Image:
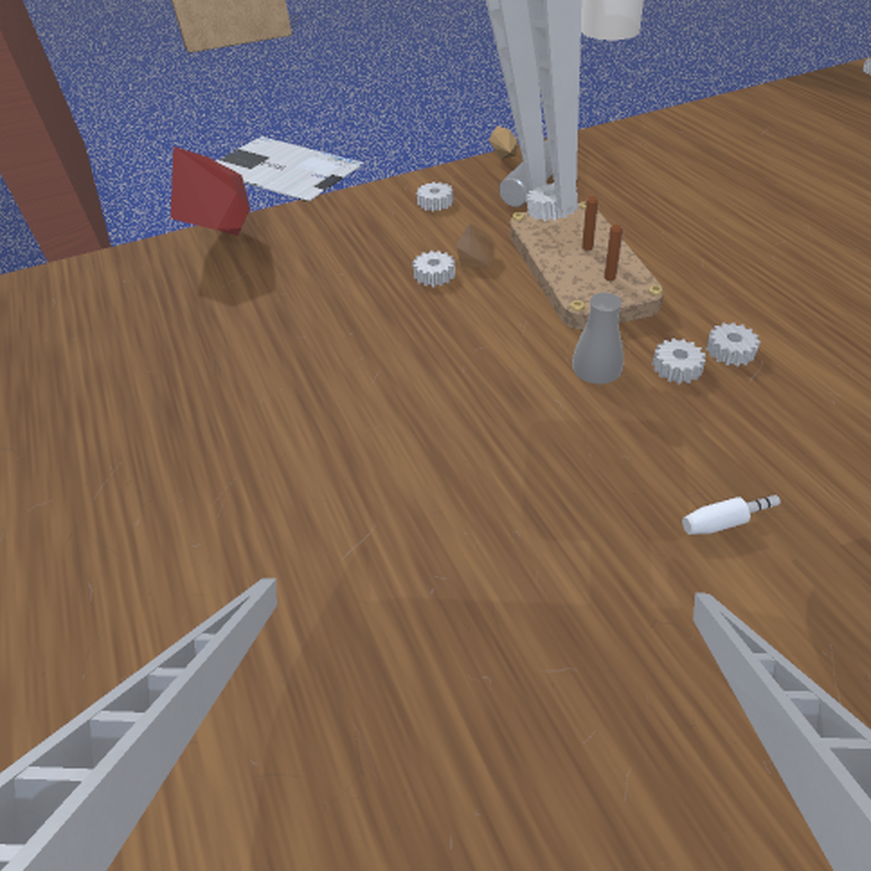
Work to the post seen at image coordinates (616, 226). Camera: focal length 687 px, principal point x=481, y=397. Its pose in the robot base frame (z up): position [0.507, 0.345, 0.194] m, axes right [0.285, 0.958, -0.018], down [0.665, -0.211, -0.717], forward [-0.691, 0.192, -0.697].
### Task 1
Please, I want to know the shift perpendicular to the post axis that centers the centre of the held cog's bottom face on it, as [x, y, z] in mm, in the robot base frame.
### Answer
[-4.3, 32.2, 0.0]

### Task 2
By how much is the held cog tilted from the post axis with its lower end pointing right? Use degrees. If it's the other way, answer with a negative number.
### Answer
9

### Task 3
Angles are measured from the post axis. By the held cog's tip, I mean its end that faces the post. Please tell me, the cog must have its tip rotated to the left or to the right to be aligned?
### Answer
To the left.

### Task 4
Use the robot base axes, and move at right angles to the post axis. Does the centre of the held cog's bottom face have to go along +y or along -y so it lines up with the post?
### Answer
+y

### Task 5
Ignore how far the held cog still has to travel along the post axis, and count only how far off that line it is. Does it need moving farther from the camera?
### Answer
Yes.

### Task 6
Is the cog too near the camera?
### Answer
Yes

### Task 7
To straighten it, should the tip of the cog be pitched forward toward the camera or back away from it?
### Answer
The tip should be pitched back away from the camera.

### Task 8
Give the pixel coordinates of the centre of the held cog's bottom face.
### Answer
x=553, y=209

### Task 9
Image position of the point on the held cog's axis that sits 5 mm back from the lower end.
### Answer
x=552, y=198

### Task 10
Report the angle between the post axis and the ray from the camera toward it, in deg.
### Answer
60°

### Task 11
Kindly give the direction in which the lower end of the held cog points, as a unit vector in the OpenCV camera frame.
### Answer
[0.17, 0.78, 0.61]

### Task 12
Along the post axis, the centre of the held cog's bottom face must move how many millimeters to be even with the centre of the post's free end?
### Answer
16.0 mm

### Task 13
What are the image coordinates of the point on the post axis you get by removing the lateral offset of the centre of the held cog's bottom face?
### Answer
x=621, y=192

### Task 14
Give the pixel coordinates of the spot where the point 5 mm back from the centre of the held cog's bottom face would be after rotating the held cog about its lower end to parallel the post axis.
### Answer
x=553, y=198

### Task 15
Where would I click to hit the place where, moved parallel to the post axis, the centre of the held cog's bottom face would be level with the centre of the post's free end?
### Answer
x=551, y=244
